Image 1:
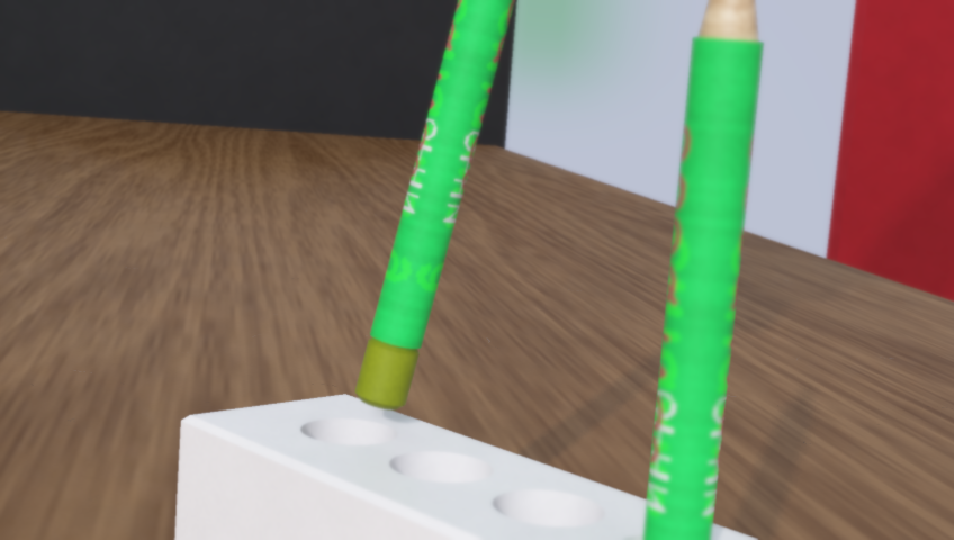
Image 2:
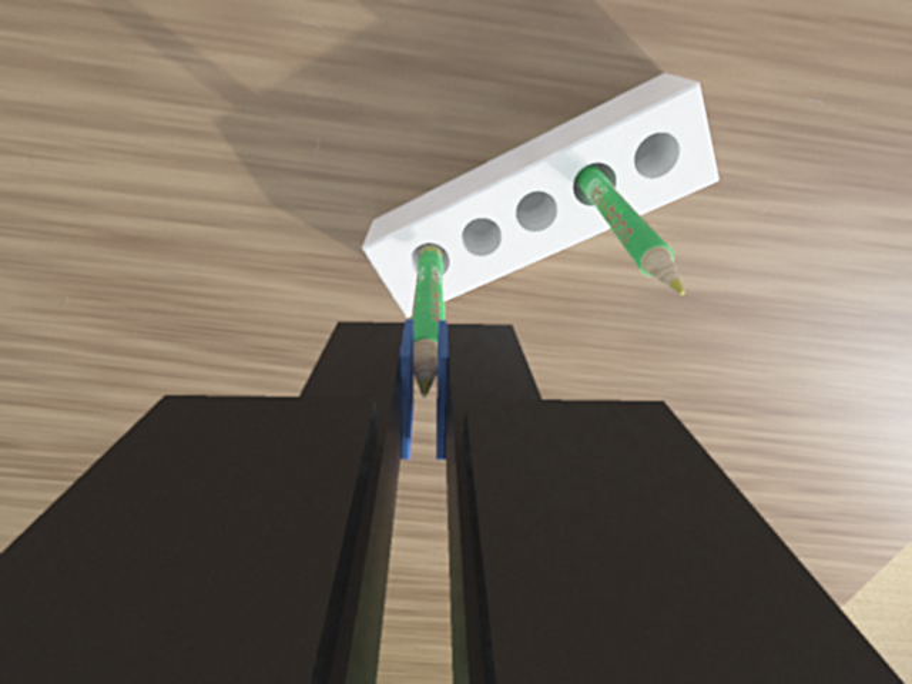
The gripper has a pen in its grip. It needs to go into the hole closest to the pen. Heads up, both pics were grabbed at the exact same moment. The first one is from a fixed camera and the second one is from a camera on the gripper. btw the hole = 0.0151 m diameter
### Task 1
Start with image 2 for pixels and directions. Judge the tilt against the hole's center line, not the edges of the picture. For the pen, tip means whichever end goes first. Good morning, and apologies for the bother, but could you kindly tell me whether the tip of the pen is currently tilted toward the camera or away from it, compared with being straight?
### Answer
Away
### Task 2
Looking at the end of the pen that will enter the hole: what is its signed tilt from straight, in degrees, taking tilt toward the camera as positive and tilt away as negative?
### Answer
-11°
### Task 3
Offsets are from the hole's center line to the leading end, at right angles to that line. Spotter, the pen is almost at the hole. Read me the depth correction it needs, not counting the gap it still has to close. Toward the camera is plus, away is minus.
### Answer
-4.3 mm
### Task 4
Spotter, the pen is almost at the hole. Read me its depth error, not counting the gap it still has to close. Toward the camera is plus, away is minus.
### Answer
+4.3 mm
